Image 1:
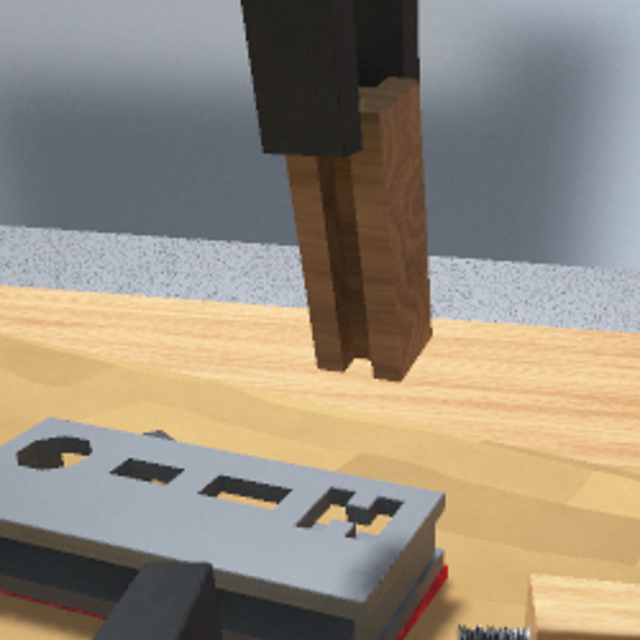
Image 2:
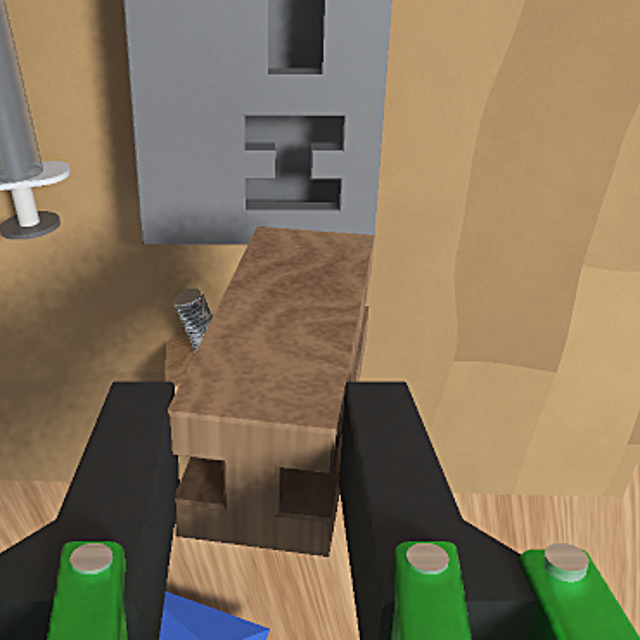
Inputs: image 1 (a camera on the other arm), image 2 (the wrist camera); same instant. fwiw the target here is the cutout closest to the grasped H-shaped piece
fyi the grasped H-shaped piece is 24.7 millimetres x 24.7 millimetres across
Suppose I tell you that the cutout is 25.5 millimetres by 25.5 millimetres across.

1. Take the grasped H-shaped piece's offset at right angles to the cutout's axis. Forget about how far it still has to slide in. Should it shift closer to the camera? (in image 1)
No

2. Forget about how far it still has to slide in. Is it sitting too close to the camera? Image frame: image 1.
Yes
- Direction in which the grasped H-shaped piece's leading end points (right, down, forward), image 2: [0.19, -0.52, 0.83]
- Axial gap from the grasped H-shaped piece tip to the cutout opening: 52 mm

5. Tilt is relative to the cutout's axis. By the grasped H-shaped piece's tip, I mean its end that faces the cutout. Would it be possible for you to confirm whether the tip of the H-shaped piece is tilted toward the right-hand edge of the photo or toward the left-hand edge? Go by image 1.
It is tilted toward the right-hand edge.
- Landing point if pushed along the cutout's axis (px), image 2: (303, 196)
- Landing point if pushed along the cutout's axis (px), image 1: (379, 513)
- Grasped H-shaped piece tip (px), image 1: (376, 353)
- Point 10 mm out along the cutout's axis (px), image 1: (349, 484)

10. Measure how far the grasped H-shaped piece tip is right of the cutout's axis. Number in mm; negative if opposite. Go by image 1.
9

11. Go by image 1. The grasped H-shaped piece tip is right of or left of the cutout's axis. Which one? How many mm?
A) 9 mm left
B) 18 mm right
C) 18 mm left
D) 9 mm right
D
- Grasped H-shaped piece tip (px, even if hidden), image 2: (313, 282)
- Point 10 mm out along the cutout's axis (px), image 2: (294, 178)
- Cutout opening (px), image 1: (350, 513)
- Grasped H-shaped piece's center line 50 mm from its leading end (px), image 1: (358, 176)

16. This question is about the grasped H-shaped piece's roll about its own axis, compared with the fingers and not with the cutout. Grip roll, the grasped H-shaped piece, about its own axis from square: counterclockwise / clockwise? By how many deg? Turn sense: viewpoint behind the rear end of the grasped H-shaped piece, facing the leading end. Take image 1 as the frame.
0°

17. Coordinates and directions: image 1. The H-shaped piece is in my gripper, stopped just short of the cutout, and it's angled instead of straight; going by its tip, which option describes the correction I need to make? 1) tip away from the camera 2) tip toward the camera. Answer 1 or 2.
2
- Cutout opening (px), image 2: (293, 165)
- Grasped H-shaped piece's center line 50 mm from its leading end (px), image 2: (273, 413)
